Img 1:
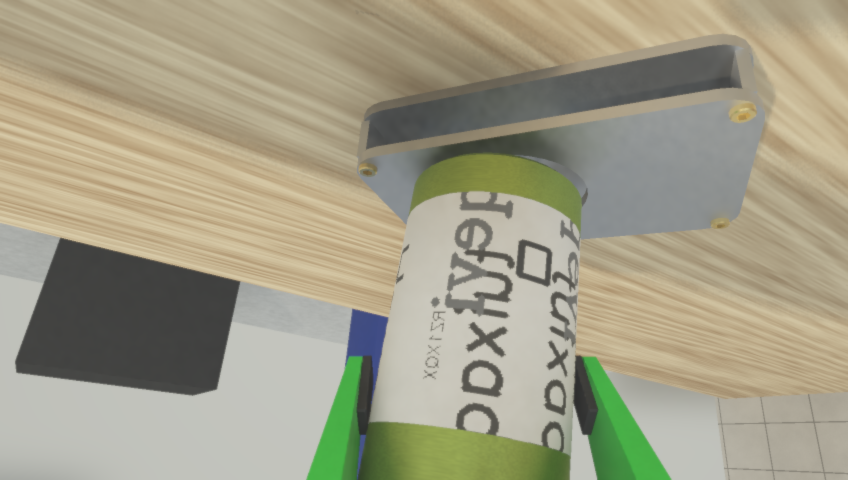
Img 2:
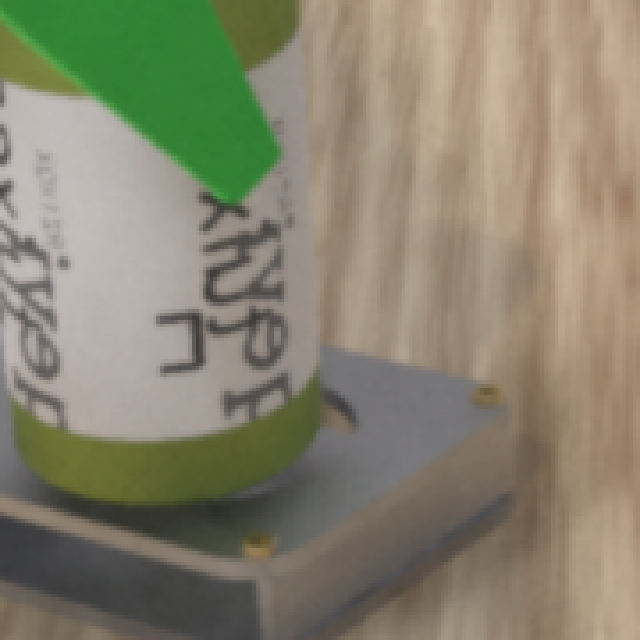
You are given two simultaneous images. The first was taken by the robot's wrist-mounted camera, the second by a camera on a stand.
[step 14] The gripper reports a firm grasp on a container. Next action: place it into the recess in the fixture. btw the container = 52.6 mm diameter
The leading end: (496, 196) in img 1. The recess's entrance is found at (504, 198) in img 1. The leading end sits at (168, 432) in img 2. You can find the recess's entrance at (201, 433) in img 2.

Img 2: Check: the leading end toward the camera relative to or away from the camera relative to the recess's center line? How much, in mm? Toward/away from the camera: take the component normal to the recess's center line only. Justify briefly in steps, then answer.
Img 2: leading end at (168, 432), recess at (201, 433)
Img 1: leading end at (496, 196), recess at (504, 198)
Let g be the gap along the axis, d the offset away from img 2's camera, and s the offset to the right in img 2
s ≈ -5.6 mm
In img 2 it looks 0.7 mm out along the axis: 0.91 g + 0.42 d = 0.7
In img 1 it looks -2.5 mm across the axis (right is positive): 0.83 d - 0.56 s = -2.5
Solving: g = 3.9 mm, d = -6.8 mm
Answer: 6.8 mm toward
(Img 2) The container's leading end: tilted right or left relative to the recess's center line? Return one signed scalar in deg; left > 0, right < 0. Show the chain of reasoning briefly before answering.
Leading end at (168, 432)
50 mm back along its center line: (146, 165)
If it were straight, that would be at (141, 155)
The difference has a component of 4.1 px right
At about 6.15 px/mm, that's 4.1 / 6.15 = 0.7 mm
Its tail end leans asin(0.7 / 50) = 1° that way, so its leading end points left
Answer: 1
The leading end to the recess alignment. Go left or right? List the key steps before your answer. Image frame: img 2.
Leading end at (168, 432), recess at (201, 433)
Gap along the axis ≈ 4.0 mm
Pushed straight in, it lands at (170, 453)
Its miss has a component of 32.7 px left
Scale that way ≈ 5.84 px/mm
Offset = 32.7 / 5.84 = 5.6 mm
Answer: Right
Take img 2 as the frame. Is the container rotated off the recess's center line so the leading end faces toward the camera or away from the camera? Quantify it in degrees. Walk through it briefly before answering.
If it were straight, the container would be seen about 65° from end-on
It's seen about 60° from end-on
Its tail end leans 65 - 60 = 5° toward the camera, so its leading end points away from the camera
Answer: 5 degrees away
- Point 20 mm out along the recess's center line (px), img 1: (503, 253)
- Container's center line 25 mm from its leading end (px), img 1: (487, 268)
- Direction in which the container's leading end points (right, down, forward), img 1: [0.16, -0.90, 0.41]
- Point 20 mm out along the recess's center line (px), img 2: (191, 326)
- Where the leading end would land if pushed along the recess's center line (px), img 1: (496, 185)
